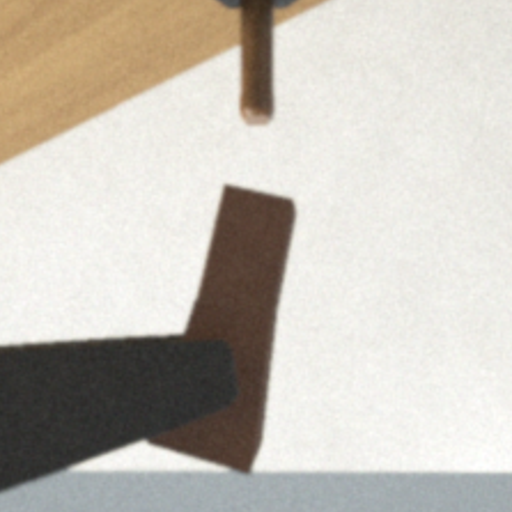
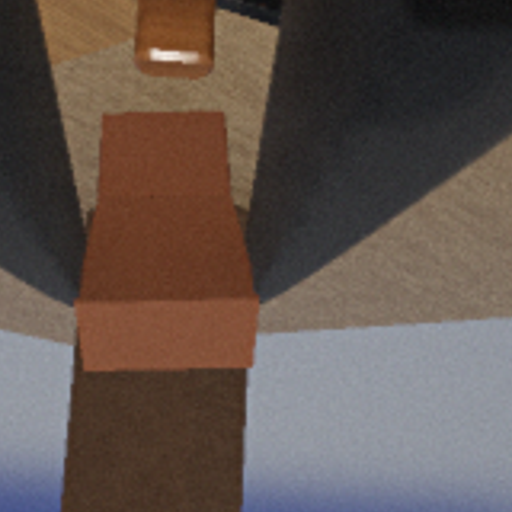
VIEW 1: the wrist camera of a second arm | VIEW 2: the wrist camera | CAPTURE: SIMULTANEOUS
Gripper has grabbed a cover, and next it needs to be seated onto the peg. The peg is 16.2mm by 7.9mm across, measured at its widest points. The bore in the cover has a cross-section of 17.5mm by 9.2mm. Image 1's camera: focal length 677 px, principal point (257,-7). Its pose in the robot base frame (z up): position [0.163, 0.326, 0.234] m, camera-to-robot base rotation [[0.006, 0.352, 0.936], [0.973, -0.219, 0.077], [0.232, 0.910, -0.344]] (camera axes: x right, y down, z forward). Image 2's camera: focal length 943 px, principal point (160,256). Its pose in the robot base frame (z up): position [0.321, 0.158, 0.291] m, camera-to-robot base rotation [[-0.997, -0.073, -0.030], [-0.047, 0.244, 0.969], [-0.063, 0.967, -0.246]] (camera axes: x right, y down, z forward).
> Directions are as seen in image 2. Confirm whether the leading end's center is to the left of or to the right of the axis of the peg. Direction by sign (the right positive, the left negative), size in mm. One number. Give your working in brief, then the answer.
Leading end at (163,140), peg at (173,69)
Gap along the axis ≈ 16.3 mm
Pushed straight on, it lands at (167,72)
Its miss has a component of 6.1 px to the left
Scale that way ≈ 5.0 px/mm
Offset = 6.1 / 5.0 = 1.2 mm
=> -1.2

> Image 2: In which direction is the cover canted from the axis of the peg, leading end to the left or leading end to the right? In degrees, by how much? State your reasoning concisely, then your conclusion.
Leading end at (163,140)
30 mm back along its center line: (166,259)
If it were straight, that would be at (156,279)
The difference has a component of 8.6 px to the right
At about 5.72 px/mm, that's 8.6 / 5.72 = 1.5 mm
Its back end leans asin(1.5 / 30) = 3° that way, so its leading end points to the left
=> 3° left

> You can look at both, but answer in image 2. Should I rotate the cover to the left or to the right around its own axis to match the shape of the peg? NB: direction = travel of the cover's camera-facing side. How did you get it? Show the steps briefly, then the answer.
Across its leading end, its midline runs from (103,141) to (224,138)
Matched to the peg, that would run from (103,137) to (223,142)
So it's rolled about 5° to the left
=> Right

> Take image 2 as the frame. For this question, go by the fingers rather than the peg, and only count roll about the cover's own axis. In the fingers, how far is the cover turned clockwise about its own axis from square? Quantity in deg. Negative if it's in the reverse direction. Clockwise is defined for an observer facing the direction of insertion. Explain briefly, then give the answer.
Across its leading end, its midline runs from (103,141) to (224,138)
Square in the fingers, that would run from (103,141) to (224,139)
So it's rolled about 0°
=> 0

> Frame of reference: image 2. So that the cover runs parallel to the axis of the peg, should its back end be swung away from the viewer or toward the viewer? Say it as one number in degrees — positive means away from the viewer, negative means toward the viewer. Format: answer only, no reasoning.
+13

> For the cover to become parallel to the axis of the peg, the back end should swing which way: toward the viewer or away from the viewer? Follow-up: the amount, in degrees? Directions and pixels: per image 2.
13° away

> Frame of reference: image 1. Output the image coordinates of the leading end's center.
(262,197)

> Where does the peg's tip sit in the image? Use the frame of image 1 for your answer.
(257,121)

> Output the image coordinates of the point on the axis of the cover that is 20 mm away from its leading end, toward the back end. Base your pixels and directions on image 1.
(241,296)

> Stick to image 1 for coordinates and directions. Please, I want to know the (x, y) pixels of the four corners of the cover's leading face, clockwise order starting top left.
(222,181), (294,198), (298,212), (235,197)

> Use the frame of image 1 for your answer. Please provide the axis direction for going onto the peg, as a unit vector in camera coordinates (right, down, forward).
[0.00, -0.93, 0.36]

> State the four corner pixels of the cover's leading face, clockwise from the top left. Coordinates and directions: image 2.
(100,112), (225,109), (223,166), (105,169)

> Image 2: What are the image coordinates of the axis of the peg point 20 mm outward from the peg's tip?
(169,153)

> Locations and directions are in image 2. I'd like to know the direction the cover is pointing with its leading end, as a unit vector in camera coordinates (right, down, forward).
[-0.01, -0.76, 0.65]

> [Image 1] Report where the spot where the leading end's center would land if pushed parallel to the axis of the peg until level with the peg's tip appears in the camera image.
(262,122)
